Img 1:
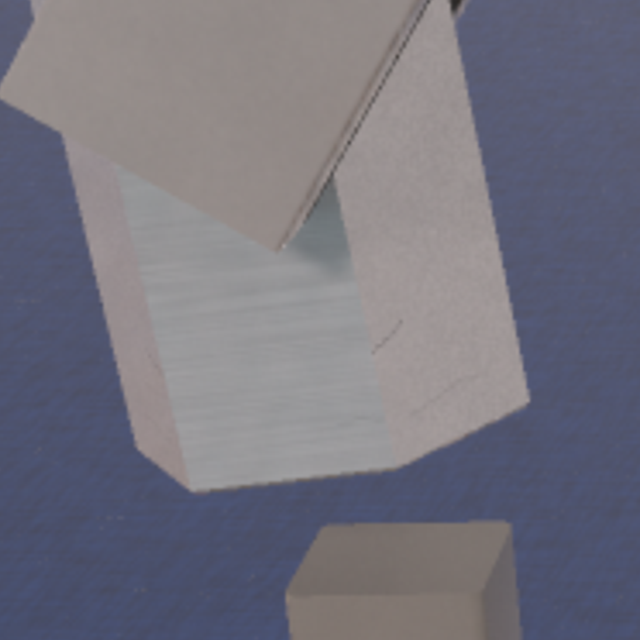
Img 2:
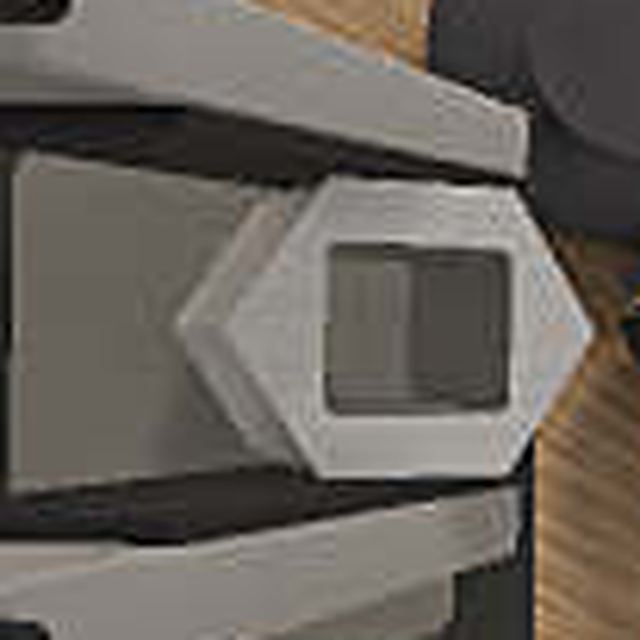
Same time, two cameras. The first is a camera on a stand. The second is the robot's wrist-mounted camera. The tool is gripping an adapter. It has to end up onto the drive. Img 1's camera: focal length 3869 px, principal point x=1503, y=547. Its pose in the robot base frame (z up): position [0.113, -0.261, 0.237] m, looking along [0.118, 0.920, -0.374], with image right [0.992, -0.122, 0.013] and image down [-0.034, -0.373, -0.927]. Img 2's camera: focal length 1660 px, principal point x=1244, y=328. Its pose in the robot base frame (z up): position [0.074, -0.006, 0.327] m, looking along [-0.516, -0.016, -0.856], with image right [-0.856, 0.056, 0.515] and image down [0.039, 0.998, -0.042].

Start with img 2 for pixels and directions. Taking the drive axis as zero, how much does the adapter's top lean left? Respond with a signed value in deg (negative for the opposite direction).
-7

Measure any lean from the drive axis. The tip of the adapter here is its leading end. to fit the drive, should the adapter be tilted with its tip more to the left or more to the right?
right

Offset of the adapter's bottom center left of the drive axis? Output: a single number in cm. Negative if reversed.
-0.41

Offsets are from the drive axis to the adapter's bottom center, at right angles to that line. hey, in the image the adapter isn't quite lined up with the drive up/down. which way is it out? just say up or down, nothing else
down

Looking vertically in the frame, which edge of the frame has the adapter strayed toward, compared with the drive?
The bottom edge

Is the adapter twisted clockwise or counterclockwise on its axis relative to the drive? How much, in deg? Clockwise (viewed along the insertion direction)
Clockwise, 1°

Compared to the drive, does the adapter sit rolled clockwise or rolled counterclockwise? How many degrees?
Clockwise, 1°

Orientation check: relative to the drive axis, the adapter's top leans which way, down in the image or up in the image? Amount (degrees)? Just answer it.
Down, 2°

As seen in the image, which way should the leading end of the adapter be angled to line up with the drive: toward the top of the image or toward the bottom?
bottom
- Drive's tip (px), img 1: x=400, y=558
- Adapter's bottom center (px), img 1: x=334, y=429
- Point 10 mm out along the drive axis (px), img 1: x=386, y=416
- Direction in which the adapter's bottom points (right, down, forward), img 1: [0.11, 0.94, 0.34]
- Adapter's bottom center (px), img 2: x=332, y=328
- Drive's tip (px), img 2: x=281, y=303
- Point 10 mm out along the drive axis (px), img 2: x=283, y=297
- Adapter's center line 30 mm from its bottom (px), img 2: x=396, y=329
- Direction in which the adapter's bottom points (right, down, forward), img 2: [-0.61, 0.00, 0.79]
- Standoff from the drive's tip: 0.81 cm
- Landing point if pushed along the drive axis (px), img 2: x=328, y=331
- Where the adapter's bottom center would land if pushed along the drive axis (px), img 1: x=346, y=543
